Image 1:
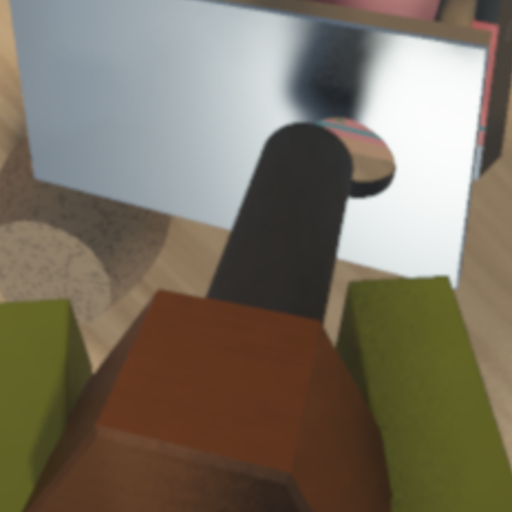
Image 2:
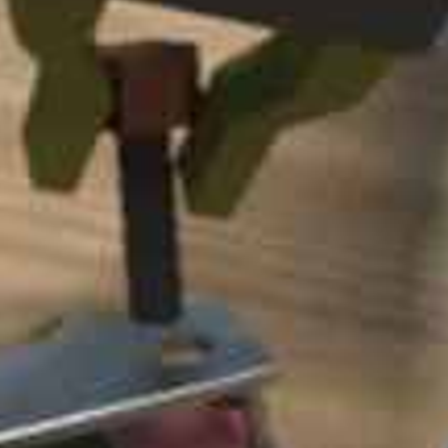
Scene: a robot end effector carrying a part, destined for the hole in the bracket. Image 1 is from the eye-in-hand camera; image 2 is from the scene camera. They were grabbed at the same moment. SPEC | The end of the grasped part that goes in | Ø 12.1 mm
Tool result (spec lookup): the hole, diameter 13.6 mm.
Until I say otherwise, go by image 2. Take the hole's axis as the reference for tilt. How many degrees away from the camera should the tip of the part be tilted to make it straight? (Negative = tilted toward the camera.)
11°
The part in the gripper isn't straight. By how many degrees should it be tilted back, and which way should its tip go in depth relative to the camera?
11°, tip away from the camera
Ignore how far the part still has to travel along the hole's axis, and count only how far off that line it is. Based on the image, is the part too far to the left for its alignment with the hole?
Yes
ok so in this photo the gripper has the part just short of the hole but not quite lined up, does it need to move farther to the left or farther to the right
farther to the right
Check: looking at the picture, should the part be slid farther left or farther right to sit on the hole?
Farther right
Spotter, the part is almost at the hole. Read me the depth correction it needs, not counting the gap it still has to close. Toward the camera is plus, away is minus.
+3 mm
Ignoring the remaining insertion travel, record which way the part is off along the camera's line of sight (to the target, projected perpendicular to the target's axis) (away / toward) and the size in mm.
Away, 3 mm
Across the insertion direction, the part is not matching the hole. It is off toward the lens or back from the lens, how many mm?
Back from the lens, 3 mm.
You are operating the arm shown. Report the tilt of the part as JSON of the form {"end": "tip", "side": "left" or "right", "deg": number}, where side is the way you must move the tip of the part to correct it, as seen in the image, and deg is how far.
{"end": "tip", "side": "right", "deg": 4}
